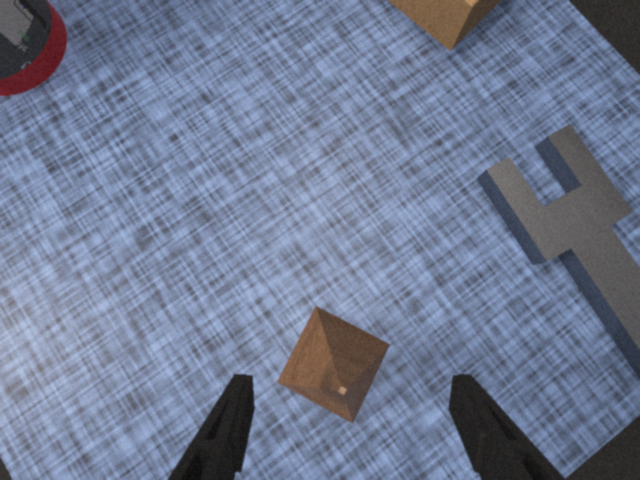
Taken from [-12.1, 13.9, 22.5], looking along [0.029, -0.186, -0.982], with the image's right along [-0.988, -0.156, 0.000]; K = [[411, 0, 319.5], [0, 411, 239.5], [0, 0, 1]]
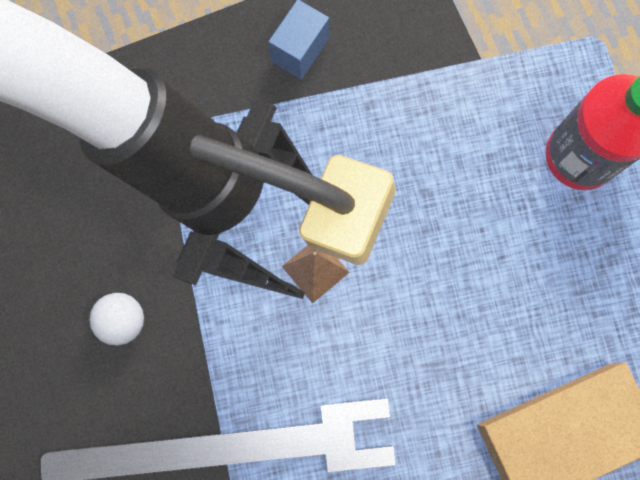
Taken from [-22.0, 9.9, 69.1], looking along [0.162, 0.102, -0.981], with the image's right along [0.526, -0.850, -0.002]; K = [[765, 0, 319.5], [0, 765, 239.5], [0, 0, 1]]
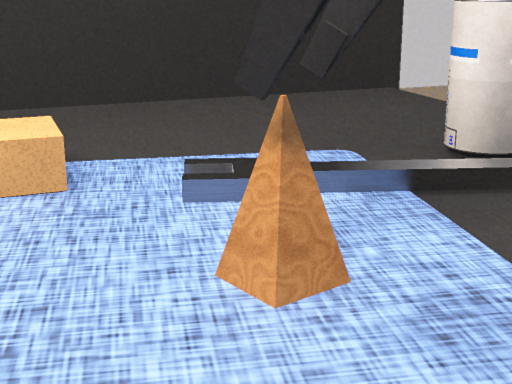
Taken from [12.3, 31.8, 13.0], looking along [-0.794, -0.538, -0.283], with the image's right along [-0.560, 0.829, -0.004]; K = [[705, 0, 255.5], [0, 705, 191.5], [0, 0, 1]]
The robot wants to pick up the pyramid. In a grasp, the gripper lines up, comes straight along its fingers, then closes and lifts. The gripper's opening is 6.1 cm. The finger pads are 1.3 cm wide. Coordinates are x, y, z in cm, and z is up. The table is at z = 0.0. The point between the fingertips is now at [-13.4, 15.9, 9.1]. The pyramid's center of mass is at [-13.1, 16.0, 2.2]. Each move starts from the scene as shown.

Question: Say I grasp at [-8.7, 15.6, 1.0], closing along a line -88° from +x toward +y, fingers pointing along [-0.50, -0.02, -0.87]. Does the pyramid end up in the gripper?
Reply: No

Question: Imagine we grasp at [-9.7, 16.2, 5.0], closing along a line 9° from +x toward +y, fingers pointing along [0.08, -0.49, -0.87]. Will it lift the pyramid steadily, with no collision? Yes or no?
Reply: No

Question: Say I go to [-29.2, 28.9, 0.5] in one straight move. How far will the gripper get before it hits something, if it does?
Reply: About 18.9 cm

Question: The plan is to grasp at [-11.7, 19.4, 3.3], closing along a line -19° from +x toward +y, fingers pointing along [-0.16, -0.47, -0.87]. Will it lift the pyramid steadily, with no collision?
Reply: No

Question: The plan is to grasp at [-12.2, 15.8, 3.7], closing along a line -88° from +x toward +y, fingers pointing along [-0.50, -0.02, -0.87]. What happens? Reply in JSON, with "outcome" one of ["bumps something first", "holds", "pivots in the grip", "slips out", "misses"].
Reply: {"outcome": "holds"}

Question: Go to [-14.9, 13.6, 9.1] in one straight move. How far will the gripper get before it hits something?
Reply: All the way

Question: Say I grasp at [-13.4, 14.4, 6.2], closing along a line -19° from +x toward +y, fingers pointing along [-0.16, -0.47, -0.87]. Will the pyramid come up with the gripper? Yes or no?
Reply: No

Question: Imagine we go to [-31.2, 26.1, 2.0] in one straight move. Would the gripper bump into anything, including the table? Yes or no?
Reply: Yes

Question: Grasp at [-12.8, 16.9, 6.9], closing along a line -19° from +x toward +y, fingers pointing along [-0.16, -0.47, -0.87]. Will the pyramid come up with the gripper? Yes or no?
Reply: No

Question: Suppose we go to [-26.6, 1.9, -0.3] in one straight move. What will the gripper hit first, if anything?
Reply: The wrench

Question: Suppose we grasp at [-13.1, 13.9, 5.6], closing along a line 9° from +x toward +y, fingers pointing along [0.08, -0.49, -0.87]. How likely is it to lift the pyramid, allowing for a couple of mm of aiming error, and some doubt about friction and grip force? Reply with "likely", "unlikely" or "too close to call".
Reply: too close to call
